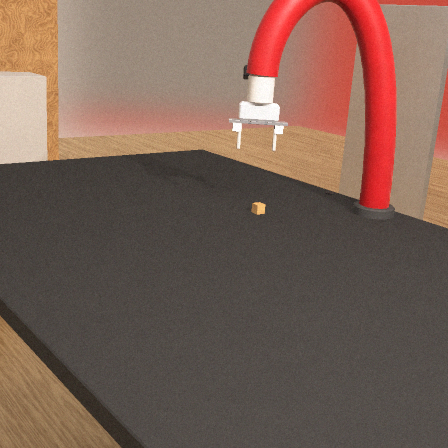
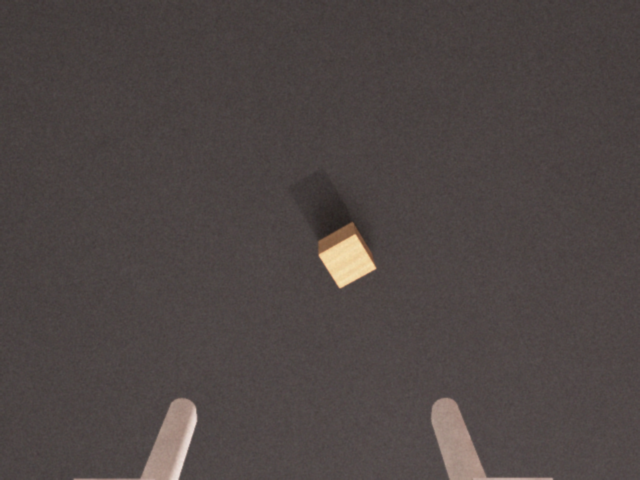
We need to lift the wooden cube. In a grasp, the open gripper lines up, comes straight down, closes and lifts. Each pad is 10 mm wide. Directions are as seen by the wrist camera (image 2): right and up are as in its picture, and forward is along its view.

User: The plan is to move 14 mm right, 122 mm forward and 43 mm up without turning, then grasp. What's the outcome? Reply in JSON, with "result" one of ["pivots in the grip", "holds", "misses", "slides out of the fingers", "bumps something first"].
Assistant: {"result": "holds"}
